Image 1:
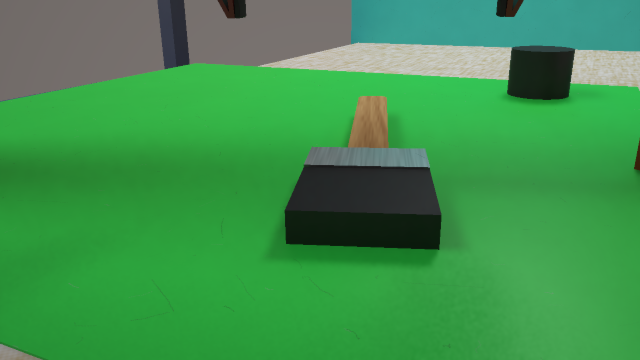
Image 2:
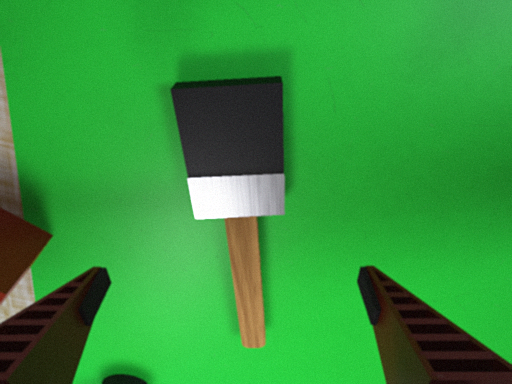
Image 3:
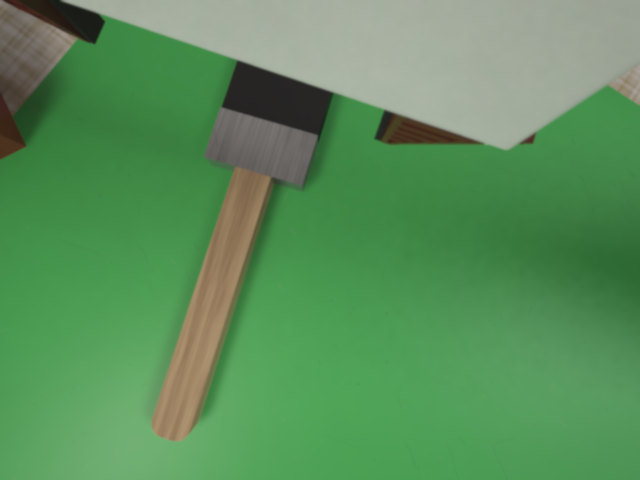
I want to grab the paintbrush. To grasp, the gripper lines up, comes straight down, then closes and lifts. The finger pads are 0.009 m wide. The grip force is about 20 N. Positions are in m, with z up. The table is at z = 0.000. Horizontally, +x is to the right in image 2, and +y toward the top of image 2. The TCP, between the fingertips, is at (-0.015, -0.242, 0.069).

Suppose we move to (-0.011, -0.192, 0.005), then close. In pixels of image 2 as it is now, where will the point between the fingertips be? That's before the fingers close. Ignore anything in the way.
(247, 95)

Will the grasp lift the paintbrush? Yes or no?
Yes

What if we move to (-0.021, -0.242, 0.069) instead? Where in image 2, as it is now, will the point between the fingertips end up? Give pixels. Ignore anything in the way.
(217, 275)

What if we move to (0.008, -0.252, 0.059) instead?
(289, 272)
